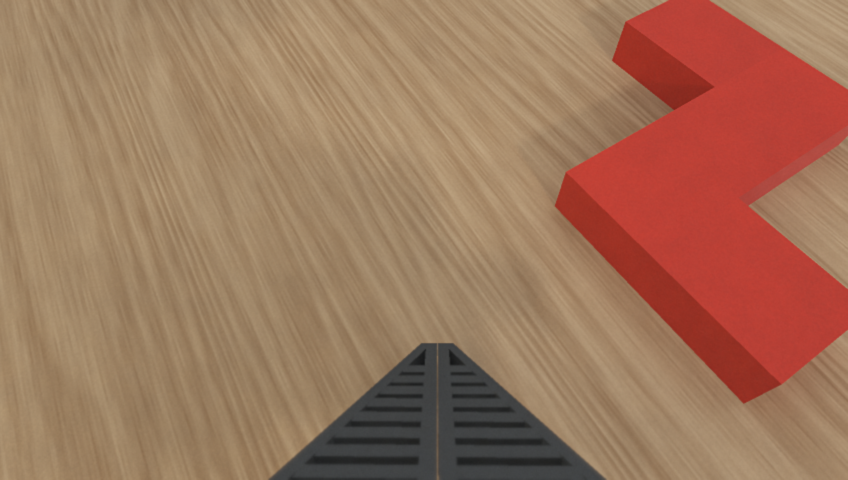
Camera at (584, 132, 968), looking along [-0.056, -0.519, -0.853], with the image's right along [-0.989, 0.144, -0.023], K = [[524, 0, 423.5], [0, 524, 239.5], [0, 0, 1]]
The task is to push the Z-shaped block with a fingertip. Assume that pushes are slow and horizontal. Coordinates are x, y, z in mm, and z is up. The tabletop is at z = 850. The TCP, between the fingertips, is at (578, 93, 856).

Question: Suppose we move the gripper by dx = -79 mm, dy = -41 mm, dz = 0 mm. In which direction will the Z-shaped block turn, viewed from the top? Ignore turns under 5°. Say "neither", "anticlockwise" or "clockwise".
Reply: neither

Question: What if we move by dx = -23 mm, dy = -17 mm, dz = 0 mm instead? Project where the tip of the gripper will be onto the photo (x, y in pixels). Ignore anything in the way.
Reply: (519, 272)
